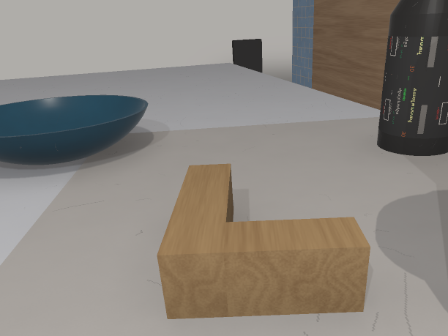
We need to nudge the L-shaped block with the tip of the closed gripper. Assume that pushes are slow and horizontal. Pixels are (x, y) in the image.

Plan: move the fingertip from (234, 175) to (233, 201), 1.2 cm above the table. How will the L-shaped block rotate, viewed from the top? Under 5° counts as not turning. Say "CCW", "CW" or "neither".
neither
